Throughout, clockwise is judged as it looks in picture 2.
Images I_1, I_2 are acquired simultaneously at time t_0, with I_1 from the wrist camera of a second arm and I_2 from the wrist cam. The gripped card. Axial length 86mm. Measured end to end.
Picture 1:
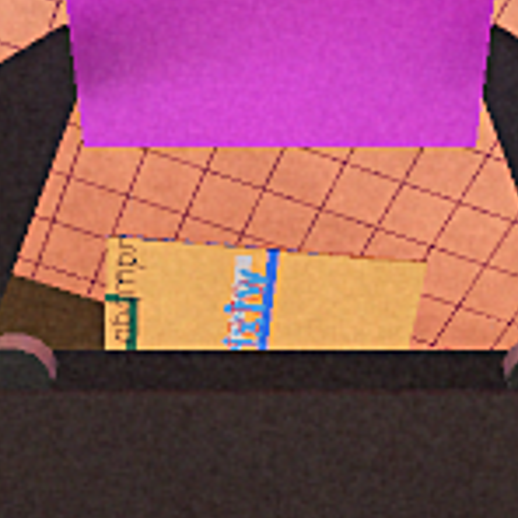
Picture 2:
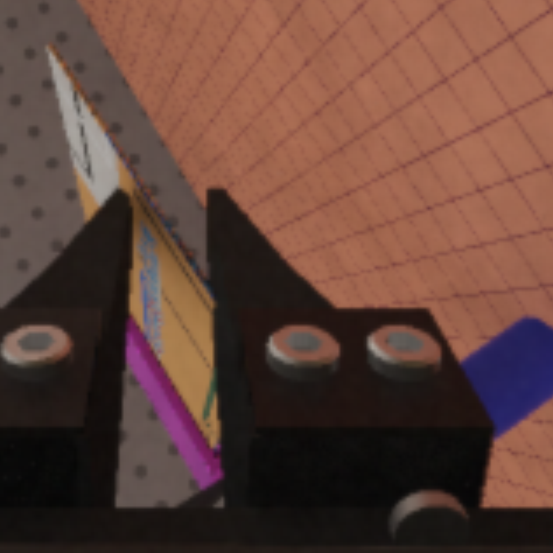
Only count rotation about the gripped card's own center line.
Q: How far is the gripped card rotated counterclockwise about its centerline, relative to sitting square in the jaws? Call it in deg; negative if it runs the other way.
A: 31
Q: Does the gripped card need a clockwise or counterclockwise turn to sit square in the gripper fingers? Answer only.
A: clockwise
